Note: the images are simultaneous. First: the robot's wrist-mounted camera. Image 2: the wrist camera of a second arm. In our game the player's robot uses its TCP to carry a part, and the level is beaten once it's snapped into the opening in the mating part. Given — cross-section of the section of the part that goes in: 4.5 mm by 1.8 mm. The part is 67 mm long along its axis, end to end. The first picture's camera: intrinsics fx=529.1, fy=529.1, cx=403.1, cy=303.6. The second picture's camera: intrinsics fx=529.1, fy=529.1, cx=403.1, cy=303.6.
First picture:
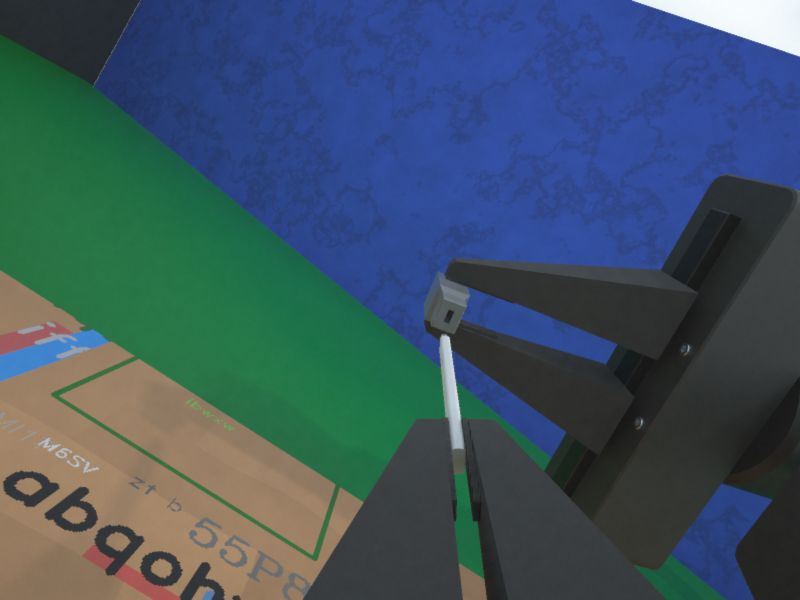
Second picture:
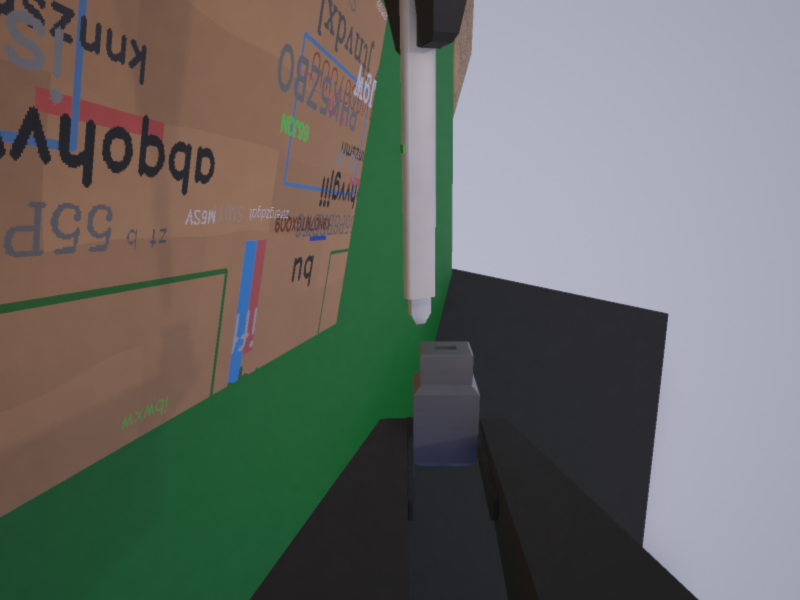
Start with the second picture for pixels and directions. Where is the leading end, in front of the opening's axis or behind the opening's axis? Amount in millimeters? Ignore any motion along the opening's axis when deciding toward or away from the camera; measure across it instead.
0 mm
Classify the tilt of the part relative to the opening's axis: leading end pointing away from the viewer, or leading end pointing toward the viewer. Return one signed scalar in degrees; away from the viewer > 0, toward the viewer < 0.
0
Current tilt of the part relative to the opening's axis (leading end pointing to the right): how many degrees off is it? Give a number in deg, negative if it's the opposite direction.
+1
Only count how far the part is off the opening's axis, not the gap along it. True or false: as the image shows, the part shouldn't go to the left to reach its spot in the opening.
True
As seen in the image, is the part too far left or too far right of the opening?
Too far left
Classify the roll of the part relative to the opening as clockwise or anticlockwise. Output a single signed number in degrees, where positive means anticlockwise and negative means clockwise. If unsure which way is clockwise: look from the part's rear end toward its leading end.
+22
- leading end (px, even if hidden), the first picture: (443, 337)
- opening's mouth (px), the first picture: (448, 316)
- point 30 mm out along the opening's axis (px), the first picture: (455, 353)
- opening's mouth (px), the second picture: (445, 347)
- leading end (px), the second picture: (419, 323)
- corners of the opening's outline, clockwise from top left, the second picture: (434, 346), (456, 346), (456, 349), (434, 349)
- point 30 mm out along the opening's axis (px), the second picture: (448, 212)
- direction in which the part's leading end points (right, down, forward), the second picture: [0.01, 0.96, 0.27]
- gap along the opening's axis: 6 mm
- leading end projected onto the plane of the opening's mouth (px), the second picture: (419, 347)
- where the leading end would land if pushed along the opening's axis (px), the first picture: (442, 331)
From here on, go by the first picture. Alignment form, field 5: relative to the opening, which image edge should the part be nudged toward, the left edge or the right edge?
Right edge
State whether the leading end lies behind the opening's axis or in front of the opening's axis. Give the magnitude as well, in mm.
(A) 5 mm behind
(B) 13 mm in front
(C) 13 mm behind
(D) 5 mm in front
A
